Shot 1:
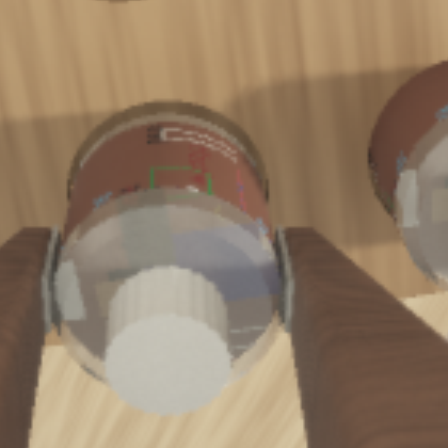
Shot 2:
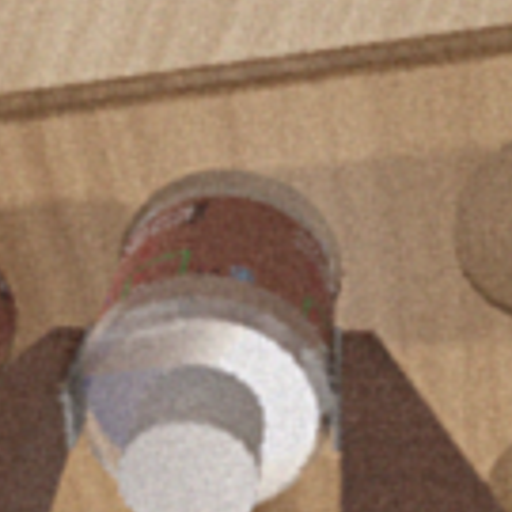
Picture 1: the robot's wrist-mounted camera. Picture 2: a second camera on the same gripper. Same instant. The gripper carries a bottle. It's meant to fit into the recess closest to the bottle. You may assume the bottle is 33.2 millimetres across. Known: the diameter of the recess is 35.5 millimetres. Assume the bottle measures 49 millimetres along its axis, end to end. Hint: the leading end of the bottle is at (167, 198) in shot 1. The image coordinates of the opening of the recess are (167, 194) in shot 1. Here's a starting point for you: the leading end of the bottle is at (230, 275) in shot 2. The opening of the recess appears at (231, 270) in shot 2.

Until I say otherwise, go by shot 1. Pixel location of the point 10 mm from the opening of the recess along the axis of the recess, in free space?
(167, 221)
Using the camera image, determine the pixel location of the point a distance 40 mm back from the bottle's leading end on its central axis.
(167, 326)
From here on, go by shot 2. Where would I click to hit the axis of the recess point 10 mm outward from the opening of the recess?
(224, 302)
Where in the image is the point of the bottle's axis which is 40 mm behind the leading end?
(198, 431)
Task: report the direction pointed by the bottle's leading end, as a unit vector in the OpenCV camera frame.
[0.00, -0.43, 0.90]
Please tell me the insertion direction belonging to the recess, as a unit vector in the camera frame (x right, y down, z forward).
[0.00, -0.43, 0.90]
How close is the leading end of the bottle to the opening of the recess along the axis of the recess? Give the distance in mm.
1.5 mm
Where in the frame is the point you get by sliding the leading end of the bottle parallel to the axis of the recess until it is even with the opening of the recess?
(231, 271)
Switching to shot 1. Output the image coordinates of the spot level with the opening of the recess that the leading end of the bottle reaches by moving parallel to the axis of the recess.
(167, 194)
